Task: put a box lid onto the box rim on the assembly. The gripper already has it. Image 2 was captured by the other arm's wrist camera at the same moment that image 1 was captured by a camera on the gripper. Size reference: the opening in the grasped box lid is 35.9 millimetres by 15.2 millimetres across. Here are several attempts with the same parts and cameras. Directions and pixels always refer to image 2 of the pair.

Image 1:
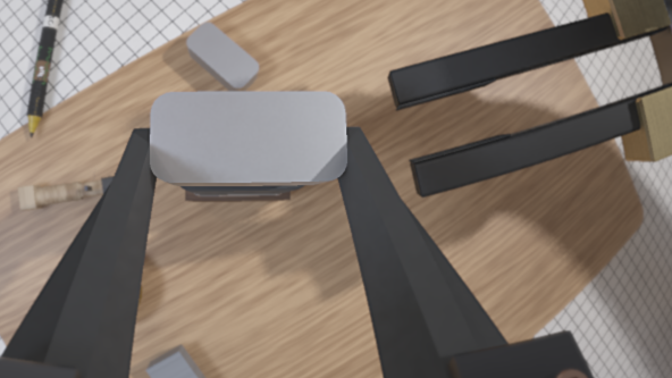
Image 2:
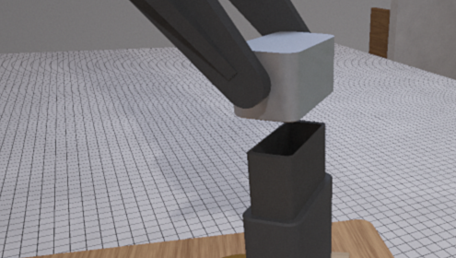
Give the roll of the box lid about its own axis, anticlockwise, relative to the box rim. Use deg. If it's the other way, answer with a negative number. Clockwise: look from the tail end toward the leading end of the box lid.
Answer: 0
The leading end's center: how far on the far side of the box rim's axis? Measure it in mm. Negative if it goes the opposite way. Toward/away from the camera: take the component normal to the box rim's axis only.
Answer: 0
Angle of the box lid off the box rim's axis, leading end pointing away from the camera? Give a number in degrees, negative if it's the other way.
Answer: 0
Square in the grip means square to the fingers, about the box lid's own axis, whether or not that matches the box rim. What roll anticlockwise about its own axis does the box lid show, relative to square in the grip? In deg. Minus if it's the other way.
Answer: 0
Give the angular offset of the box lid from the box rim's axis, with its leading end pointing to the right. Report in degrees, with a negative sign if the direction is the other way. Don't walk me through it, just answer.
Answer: 0

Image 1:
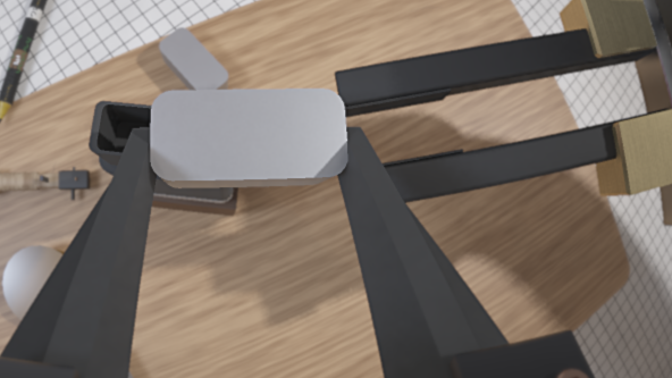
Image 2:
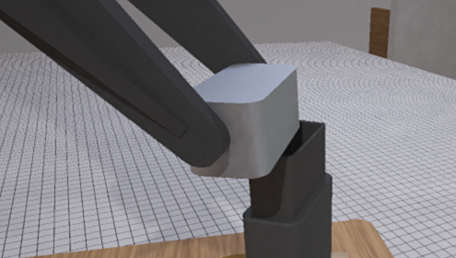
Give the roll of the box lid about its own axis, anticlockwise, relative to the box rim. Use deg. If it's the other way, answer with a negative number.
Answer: 7
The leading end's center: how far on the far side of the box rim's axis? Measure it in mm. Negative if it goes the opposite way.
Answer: -18
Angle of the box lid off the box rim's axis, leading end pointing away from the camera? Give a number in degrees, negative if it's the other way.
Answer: 1
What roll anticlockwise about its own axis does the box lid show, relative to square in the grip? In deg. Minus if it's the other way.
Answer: 1
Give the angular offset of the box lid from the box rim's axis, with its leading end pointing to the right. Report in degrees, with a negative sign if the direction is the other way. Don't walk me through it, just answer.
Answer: 2

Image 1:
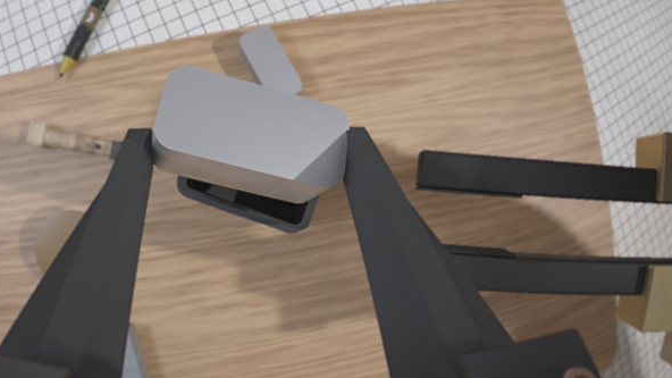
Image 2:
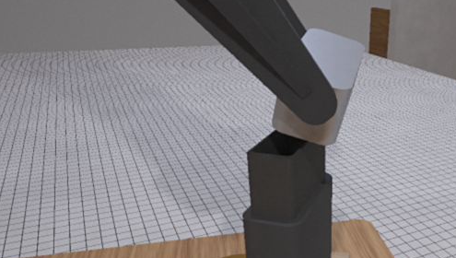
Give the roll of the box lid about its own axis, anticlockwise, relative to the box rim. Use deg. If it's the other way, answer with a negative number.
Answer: 7
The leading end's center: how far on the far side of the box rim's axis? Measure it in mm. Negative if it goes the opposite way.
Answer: 3
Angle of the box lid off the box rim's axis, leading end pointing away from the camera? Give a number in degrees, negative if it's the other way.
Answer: 12
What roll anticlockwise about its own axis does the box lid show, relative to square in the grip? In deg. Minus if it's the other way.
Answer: -11
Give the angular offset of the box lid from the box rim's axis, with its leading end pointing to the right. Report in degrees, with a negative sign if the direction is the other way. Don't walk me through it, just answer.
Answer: -12

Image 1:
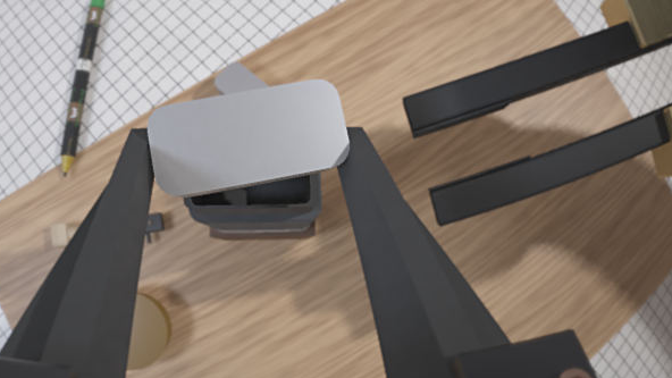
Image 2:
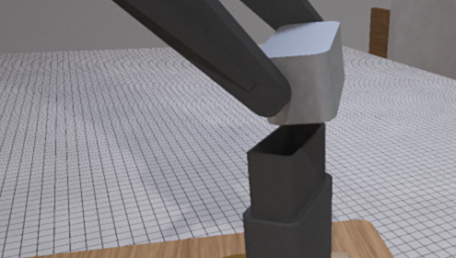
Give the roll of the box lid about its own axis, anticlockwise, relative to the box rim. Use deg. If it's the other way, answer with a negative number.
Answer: 10
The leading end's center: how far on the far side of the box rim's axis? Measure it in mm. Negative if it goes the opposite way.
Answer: -2
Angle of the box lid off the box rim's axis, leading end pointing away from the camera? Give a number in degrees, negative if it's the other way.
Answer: 4
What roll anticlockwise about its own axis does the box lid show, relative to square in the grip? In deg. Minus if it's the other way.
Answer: 10
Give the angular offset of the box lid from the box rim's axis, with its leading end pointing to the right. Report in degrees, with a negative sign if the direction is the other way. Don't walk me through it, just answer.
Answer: 7
